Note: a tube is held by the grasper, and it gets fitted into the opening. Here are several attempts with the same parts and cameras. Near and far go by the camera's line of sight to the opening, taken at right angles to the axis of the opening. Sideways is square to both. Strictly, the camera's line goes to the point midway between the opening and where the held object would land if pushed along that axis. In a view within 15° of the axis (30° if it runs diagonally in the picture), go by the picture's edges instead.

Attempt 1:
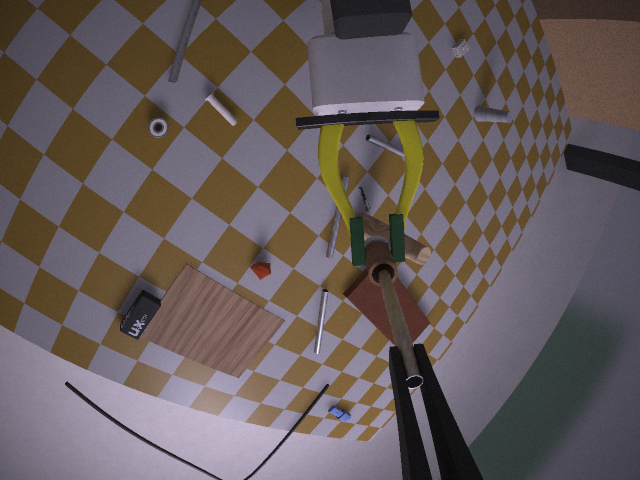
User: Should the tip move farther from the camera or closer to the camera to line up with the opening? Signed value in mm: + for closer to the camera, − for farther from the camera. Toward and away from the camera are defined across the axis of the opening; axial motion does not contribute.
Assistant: 0.0

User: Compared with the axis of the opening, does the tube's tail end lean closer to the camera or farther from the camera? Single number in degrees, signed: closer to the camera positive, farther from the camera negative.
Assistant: 0

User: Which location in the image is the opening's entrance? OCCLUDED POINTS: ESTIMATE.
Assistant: (383, 273)

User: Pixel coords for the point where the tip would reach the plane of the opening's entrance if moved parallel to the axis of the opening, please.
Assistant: (383, 273)

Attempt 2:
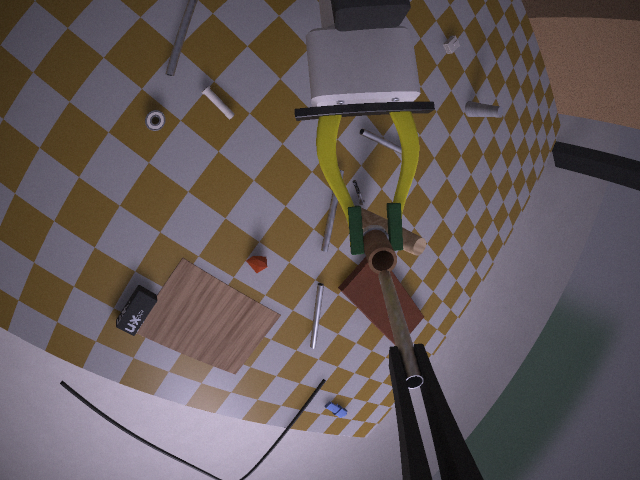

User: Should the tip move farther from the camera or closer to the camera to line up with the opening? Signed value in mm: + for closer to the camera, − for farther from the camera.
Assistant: +5.5

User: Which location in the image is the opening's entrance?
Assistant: (382, 260)

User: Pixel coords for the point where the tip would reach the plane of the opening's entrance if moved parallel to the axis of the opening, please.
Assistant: (382, 269)

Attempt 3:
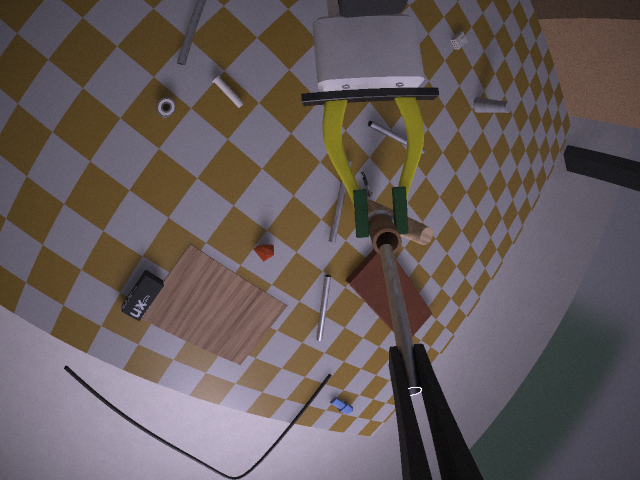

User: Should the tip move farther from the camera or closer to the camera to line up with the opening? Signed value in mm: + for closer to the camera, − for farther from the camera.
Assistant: -2.9

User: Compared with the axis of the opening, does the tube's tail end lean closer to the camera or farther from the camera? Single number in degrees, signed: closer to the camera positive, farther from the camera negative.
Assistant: -16

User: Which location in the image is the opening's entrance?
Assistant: (387, 242)

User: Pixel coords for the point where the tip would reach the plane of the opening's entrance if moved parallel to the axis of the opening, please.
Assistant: (382, 239)

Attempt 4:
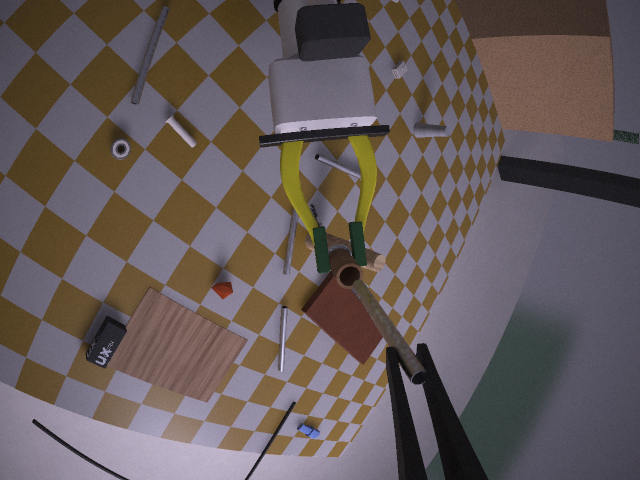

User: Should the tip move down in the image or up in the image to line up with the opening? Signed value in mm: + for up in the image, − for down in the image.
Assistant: -1.5

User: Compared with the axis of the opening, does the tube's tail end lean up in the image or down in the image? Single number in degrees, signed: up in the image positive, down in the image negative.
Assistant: 0

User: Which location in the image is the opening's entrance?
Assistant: (349, 276)

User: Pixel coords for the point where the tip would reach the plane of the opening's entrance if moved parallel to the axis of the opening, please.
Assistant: (351, 274)

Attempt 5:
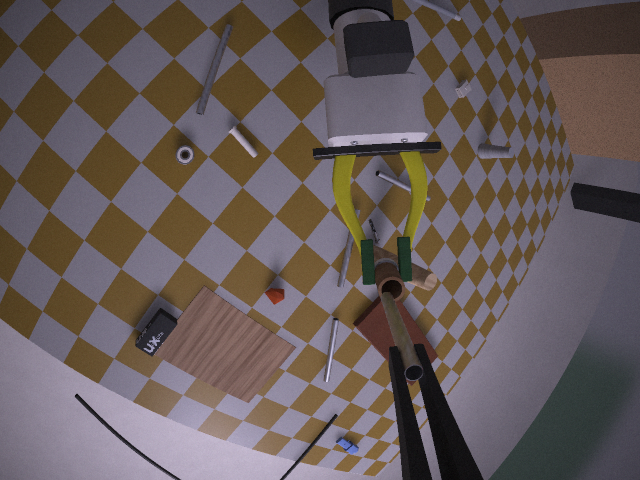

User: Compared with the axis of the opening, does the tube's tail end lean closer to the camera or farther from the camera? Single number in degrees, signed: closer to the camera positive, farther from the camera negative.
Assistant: +4

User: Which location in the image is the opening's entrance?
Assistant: (391, 289)

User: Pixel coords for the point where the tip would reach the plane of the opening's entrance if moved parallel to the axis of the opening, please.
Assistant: (384, 289)

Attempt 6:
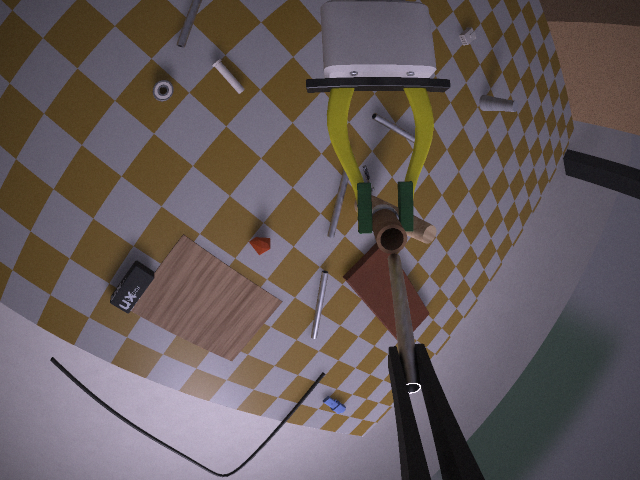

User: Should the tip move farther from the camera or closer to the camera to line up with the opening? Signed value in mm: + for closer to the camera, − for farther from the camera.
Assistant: +10.3

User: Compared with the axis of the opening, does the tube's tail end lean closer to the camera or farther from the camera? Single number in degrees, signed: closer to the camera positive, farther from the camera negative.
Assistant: -8

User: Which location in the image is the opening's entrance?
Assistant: (392, 239)

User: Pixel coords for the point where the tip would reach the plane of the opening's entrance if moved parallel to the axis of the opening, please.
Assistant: (393, 256)

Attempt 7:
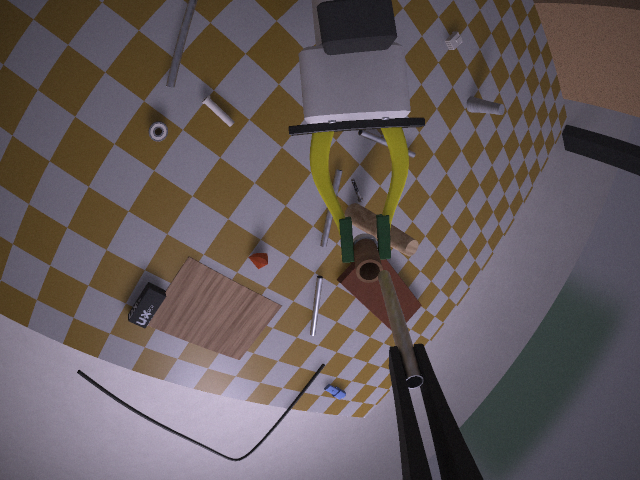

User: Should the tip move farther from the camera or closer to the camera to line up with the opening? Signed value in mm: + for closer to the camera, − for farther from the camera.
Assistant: -7.7

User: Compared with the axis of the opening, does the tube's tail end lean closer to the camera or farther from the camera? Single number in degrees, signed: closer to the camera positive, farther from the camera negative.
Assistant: +4

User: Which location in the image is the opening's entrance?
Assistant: (369, 271)

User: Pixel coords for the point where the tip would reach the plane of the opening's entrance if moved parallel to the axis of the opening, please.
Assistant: (379, 258)

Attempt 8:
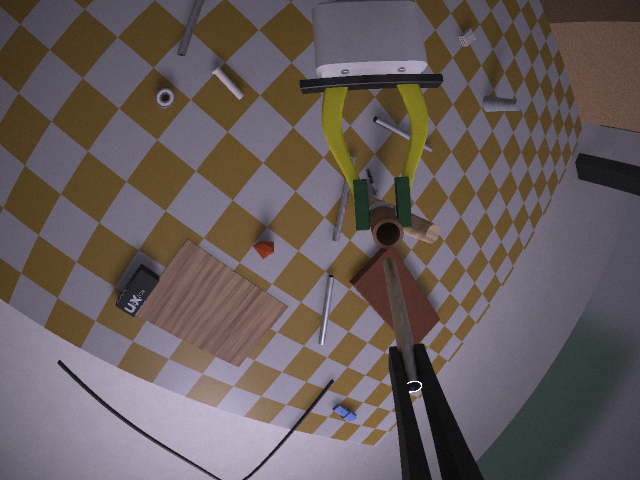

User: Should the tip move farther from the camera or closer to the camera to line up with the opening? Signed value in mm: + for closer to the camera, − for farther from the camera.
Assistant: +16.6

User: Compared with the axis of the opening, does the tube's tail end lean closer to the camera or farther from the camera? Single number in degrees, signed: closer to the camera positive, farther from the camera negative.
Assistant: -9

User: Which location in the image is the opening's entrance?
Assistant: (388, 234)

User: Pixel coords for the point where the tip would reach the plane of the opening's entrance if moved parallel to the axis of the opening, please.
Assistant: (388, 262)
